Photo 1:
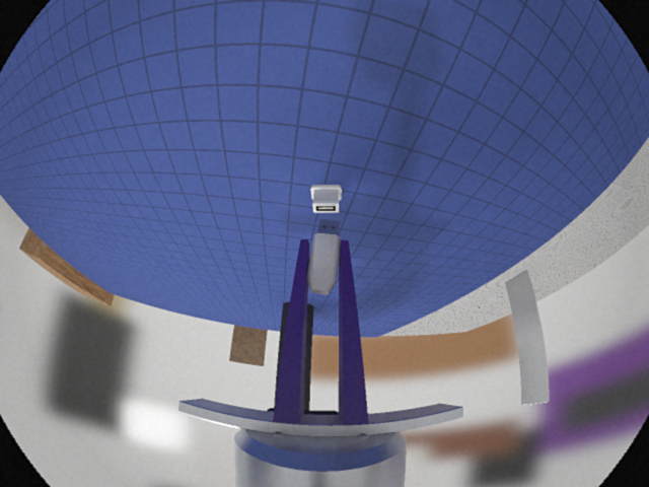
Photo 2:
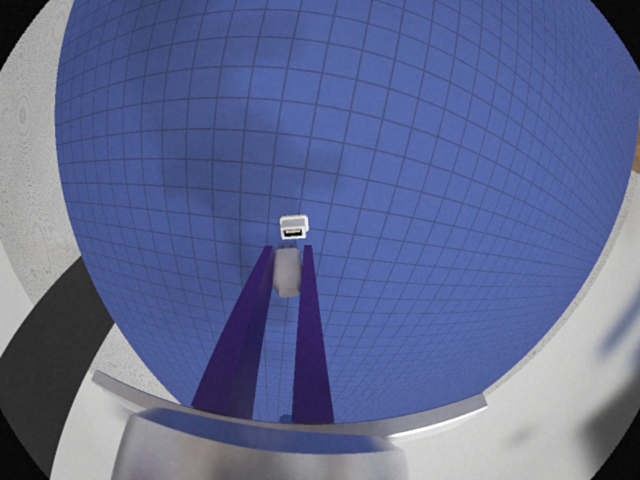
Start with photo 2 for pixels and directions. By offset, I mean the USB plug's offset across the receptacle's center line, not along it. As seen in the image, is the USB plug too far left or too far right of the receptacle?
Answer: Too far left
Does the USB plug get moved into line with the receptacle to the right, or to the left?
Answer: right
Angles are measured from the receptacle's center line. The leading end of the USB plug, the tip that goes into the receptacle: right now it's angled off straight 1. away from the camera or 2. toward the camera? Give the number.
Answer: 1
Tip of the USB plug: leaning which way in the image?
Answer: Left
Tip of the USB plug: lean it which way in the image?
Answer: Right
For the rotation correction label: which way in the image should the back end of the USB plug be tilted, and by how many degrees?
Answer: Left, 5°
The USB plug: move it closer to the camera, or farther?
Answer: Closer
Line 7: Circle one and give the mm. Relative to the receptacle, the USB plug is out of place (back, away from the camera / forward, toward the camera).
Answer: Back, away from the camera, 2 mm
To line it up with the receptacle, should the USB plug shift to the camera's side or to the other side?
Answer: the camera's side
